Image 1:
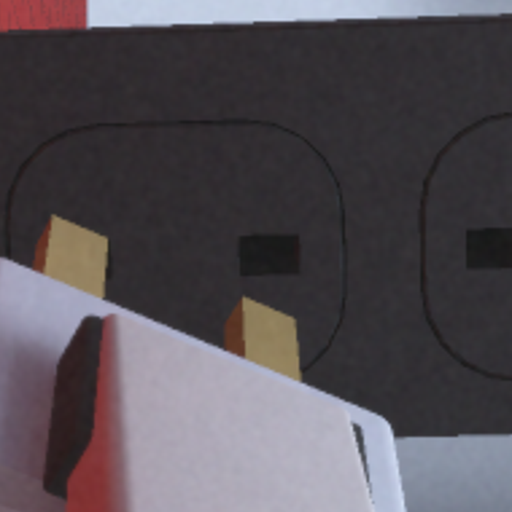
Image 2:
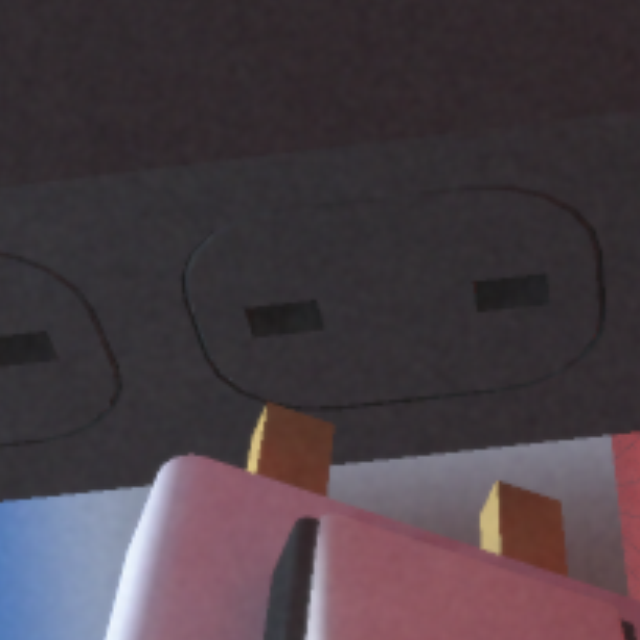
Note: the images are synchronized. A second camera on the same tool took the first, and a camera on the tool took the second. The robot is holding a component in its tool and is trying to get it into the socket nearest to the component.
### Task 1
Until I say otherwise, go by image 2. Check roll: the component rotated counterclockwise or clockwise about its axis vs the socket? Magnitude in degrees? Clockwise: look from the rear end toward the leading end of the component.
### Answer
Clockwise, 29°
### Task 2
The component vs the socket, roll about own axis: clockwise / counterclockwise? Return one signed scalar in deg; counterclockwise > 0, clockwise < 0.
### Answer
-29
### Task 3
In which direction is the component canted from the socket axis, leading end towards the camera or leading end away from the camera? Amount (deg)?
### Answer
Away, 24°
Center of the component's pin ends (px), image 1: (167, 279)
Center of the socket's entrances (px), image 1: (175, 257)
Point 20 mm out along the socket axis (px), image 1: (168, 283)
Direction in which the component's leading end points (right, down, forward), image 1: [0.00, -0.51, 0.86]
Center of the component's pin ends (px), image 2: (408, 466)
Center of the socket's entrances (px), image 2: (397, 306)
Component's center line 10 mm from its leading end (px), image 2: (406, 529)
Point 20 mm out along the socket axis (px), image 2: (406, 479)
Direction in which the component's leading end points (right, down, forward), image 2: [0.00, -0.51, 0.86]
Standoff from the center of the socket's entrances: 18.5 mm
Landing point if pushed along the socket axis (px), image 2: (399, 307)
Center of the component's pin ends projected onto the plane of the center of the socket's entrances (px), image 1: (173, 255)
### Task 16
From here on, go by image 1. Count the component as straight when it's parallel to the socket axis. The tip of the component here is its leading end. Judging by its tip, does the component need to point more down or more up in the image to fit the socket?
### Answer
down
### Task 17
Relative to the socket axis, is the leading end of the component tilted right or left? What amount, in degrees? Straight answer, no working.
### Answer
Left, 1°
